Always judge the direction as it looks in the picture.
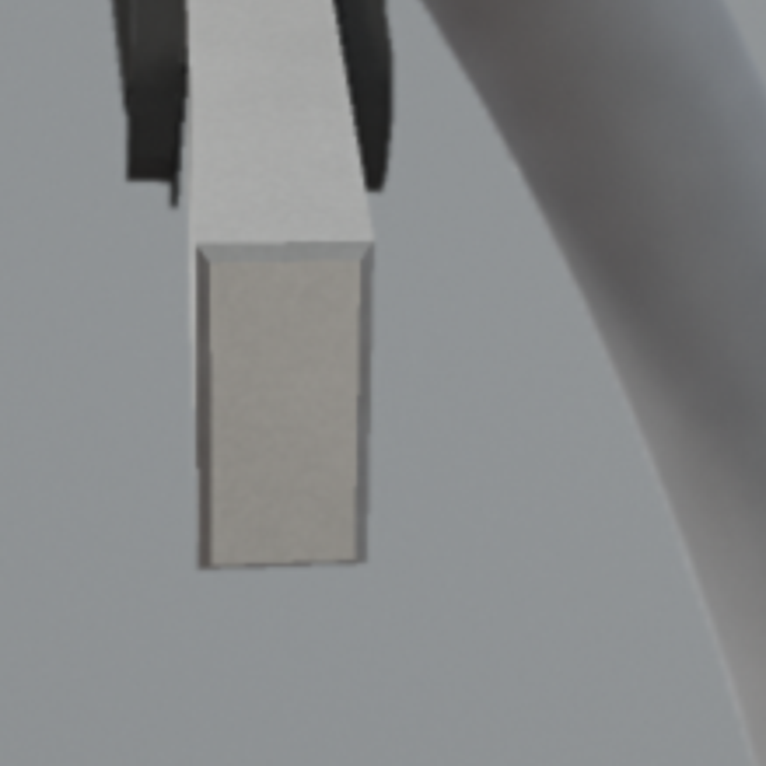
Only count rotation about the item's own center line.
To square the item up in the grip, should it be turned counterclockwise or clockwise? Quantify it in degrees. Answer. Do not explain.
4° clockwise
